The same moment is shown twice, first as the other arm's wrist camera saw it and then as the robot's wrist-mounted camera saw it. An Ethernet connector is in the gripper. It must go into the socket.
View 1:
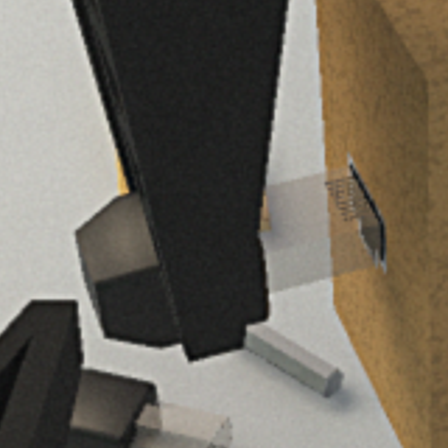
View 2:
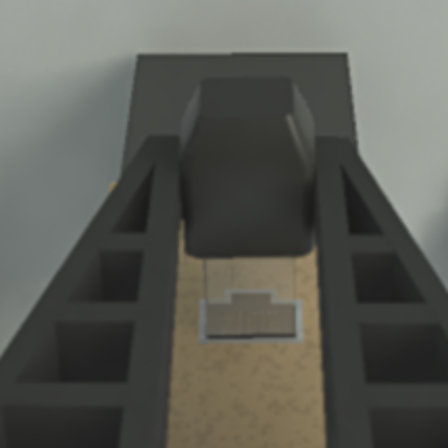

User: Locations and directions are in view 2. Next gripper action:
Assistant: It's lined up and straight, so guide it straight in.
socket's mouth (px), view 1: (367, 212)
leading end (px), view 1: (366, 214)
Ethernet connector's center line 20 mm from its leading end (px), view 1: (209, 254)
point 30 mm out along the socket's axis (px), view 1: (129, 272)
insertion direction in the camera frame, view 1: [0.94, -0.26, 0.24]
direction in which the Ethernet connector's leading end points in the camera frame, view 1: [0.94, -0.26, 0.24]
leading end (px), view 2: (250, 319)
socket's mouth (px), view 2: (250, 321)
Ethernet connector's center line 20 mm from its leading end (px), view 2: (248, 197)
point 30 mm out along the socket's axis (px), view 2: (247, 132)
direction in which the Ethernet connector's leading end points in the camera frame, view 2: [0.01, 0.82, 0.57]
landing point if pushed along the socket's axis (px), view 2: (250, 320)
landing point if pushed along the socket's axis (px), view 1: (367, 214)
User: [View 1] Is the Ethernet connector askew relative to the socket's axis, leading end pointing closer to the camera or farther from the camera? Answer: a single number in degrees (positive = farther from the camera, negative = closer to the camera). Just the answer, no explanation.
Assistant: 0.0
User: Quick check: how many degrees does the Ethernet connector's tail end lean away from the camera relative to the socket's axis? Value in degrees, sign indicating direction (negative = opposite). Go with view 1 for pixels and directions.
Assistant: 0.0
